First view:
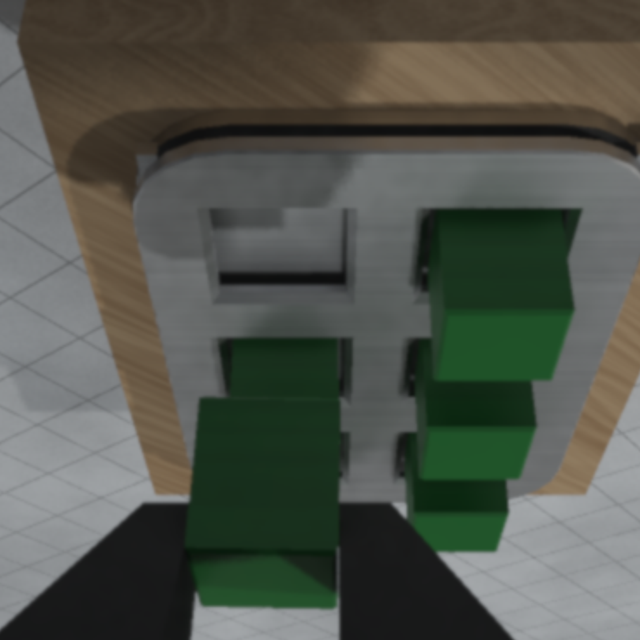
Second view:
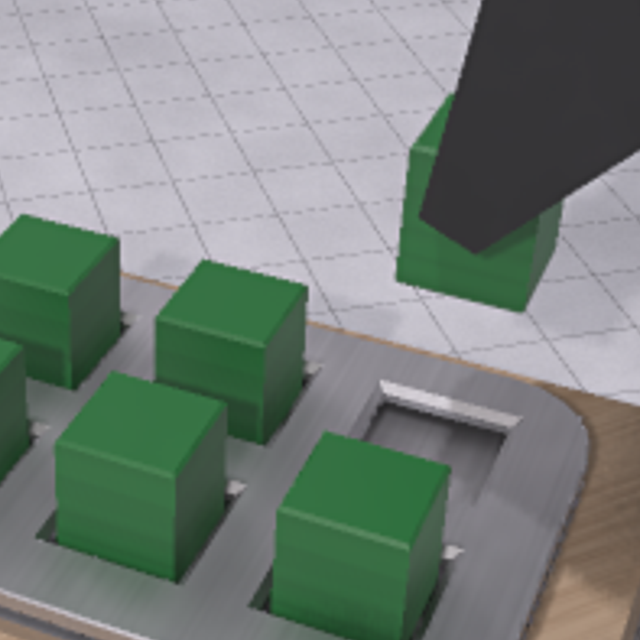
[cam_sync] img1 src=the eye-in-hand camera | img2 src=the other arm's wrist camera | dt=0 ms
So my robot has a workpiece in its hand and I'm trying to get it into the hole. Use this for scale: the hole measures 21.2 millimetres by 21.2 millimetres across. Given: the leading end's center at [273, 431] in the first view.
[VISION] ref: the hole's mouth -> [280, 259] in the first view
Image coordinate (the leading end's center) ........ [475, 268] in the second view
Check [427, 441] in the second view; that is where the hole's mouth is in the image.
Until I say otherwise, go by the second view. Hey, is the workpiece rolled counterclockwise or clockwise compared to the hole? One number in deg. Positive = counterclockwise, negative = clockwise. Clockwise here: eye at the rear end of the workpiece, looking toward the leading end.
0.0
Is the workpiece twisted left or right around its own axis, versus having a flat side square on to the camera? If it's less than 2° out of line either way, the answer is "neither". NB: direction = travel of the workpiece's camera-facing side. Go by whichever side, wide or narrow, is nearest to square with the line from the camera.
left
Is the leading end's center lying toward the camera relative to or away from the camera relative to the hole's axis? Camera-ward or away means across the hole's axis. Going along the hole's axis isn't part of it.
toward
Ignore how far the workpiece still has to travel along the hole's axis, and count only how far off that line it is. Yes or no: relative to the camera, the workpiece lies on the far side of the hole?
No
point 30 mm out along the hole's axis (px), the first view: [275, 423]
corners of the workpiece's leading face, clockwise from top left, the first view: [204, 396], [336, 398], [335, 462], [216, 460]
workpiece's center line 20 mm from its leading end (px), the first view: [266, 564]
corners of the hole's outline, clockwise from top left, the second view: [384, 386], [512, 420], [475, 501], [340, 462]
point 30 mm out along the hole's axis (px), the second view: [446, 282]
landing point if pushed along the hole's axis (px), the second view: [452, 448]
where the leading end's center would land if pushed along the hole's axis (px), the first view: [279, 242]
